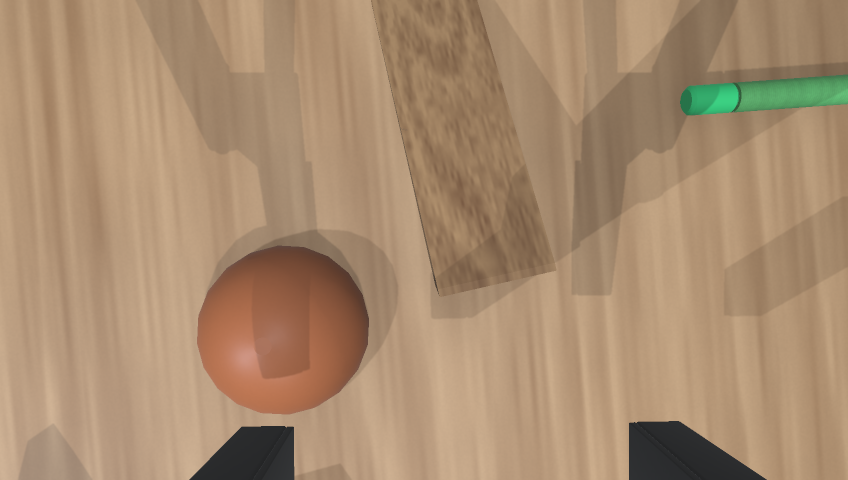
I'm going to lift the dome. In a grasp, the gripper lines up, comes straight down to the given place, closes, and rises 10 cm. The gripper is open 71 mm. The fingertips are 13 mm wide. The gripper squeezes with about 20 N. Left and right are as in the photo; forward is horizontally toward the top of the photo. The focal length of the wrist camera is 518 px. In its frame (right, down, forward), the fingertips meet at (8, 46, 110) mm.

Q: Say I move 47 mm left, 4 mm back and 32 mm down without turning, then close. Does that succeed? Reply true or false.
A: false
